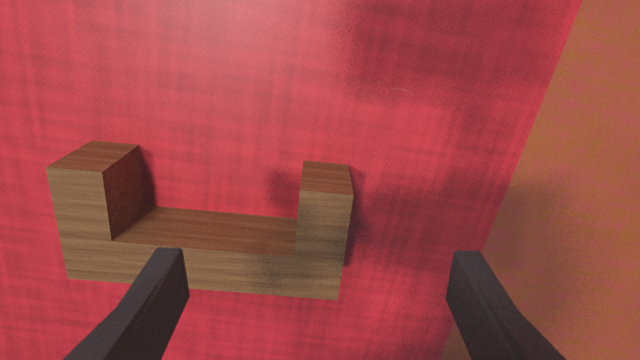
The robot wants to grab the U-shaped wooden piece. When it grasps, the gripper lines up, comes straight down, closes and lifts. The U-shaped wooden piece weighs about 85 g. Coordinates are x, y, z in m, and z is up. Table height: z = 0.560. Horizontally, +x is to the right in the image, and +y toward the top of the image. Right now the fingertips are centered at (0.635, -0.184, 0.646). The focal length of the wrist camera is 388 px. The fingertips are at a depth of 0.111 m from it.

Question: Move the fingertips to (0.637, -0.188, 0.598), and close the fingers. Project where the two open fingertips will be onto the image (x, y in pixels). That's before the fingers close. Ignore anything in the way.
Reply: (231, 205) and (417, 207)

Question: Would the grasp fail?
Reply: Yes.

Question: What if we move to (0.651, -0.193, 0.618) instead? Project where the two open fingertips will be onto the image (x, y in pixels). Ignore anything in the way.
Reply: (258, 243) and (465, 245)

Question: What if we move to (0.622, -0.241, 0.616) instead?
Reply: (196, 338) and (377, 340)
